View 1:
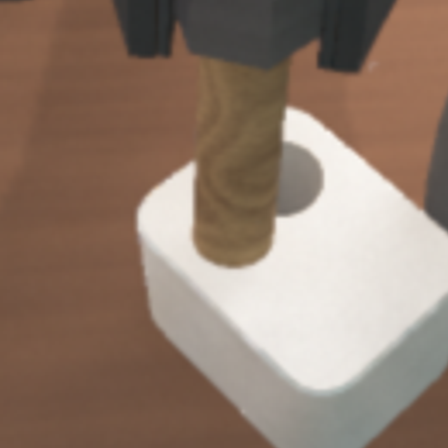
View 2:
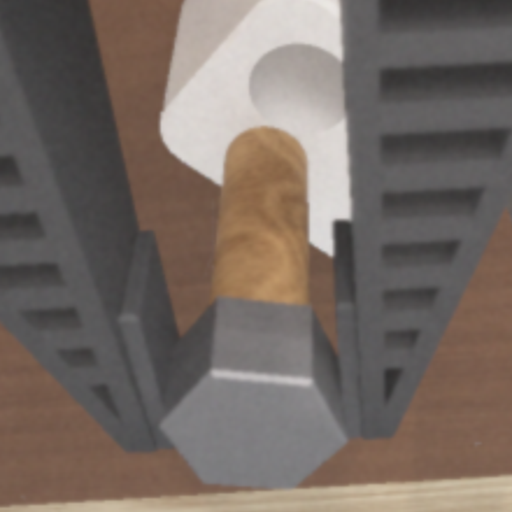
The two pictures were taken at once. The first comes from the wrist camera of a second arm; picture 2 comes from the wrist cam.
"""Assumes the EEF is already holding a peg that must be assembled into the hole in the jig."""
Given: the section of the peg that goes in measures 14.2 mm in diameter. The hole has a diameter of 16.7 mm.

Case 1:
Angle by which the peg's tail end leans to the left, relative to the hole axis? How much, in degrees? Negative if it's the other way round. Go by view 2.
-2
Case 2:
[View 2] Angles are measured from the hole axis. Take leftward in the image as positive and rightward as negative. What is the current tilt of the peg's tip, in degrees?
2°
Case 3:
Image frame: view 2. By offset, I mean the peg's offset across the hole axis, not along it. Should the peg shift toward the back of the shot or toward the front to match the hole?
Toward the front
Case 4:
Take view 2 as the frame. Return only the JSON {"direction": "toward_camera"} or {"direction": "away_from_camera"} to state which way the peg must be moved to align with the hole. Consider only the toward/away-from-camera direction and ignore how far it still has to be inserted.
{"direction": "toward_camera"}
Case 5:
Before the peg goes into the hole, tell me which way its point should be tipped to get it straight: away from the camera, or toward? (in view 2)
Toward
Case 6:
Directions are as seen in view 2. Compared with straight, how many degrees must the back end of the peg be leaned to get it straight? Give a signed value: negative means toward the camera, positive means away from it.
+11°
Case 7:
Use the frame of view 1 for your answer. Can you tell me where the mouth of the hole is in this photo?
(278,178)
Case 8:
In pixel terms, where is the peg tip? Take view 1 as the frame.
(233,236)
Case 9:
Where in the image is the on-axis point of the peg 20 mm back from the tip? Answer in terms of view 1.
(238,154)
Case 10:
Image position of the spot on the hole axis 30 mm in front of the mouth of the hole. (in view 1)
(276,75)
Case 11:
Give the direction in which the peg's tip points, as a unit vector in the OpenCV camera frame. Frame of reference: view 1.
[-0.09, 0.77, 0.63]
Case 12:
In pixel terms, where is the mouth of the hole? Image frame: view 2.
(301,91)
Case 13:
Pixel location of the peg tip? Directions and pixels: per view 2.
(266,165)
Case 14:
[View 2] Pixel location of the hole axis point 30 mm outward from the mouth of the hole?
(292,228)
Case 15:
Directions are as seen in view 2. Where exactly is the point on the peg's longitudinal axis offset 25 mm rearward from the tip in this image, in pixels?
(262,253)
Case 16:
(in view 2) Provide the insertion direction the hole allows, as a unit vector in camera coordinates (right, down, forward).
[0.01, -0.86, 0.52]
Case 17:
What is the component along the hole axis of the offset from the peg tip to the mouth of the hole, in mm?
1.5 mm
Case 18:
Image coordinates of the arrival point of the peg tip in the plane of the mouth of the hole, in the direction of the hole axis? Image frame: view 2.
(267,159)
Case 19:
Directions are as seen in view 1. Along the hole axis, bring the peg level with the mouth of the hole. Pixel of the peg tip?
(233,241)
